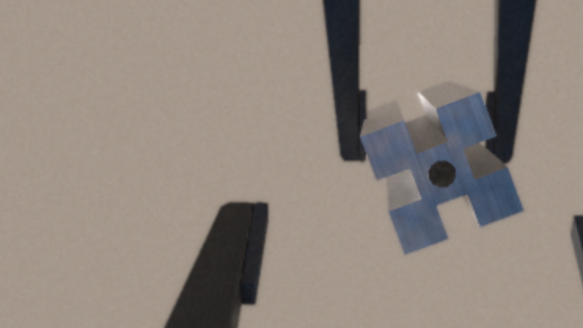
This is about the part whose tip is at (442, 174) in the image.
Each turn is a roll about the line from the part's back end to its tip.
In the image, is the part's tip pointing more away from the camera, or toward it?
Toward
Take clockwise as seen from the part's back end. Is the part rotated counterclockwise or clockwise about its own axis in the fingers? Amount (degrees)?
Clockwise, 21°
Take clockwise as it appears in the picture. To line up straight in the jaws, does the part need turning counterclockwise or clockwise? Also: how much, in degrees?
Clockwise, 21°
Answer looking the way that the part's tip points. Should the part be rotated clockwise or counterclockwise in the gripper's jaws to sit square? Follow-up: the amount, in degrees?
Counterclockwise, 21°
